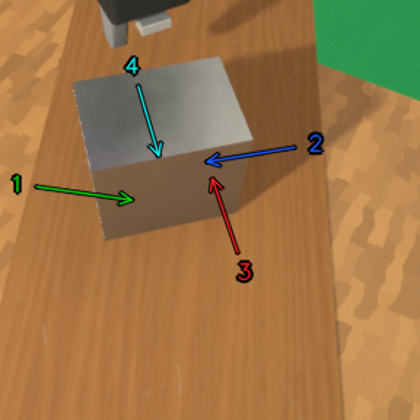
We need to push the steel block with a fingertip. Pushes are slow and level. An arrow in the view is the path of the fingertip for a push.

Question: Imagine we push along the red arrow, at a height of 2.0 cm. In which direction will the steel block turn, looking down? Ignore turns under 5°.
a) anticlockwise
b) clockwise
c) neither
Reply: a

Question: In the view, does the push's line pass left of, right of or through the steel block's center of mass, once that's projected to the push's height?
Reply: Right of it

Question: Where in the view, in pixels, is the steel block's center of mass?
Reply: [159, 152]

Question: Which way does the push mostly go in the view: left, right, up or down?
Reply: up

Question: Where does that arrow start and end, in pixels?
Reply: From [237, 252] to [212, 178]
